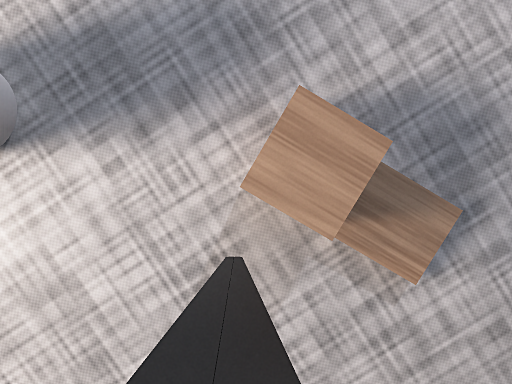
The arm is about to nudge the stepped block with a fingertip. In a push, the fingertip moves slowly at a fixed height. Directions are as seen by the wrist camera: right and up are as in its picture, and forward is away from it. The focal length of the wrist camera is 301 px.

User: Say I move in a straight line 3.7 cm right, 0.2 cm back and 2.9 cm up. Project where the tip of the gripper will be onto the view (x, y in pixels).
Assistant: (313, 199)

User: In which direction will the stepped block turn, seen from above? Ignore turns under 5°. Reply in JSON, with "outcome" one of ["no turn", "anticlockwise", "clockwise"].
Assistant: {"outcome": "no turn"}

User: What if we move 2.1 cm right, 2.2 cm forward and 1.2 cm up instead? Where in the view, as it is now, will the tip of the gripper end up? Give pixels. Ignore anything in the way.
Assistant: (276, 229)

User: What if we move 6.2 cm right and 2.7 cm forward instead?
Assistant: (348, 249)
